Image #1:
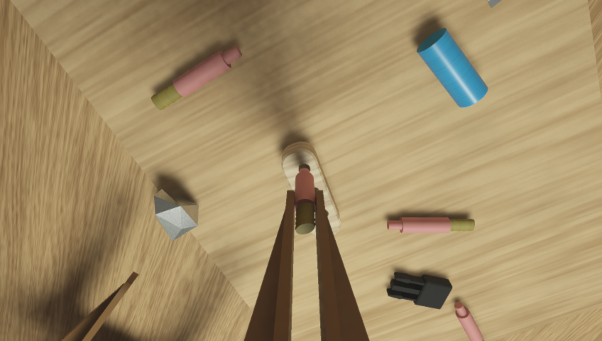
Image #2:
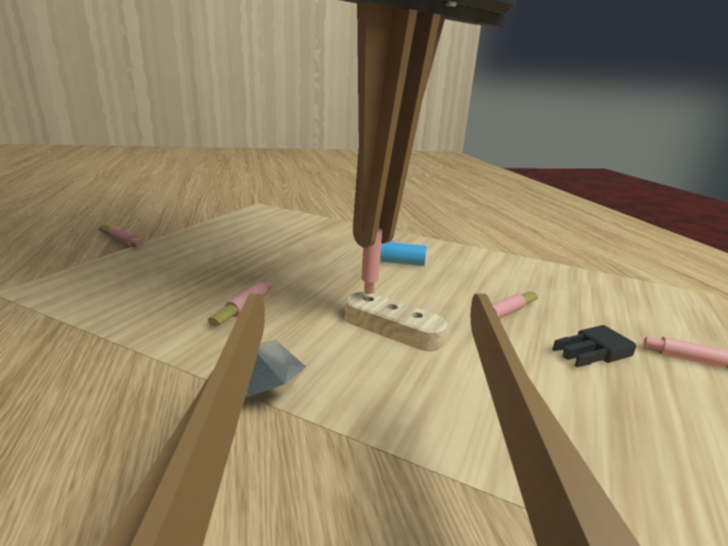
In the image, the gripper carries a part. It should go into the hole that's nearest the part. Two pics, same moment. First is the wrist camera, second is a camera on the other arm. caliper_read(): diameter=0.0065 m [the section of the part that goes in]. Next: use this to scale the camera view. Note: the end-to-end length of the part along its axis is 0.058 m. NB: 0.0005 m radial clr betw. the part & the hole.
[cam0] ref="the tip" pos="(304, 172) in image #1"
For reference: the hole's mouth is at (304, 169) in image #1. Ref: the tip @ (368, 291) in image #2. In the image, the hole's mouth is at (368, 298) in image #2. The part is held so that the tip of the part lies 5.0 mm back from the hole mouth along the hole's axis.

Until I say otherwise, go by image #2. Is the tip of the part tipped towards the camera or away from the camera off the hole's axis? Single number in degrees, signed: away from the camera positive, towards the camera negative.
0
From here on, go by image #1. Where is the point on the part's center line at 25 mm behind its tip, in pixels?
(304, 192)
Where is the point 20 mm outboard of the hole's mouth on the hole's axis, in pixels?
(304, 184)
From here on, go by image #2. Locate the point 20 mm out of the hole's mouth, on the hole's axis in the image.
(370, 270)
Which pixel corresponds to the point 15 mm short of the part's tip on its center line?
(370, 270)
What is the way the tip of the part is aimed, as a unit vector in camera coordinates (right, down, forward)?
[-0.06, 0.91, 0.41]
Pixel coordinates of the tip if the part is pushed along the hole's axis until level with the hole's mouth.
(368, 298)
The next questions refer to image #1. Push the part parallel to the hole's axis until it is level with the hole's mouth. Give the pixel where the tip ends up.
(304, 169)
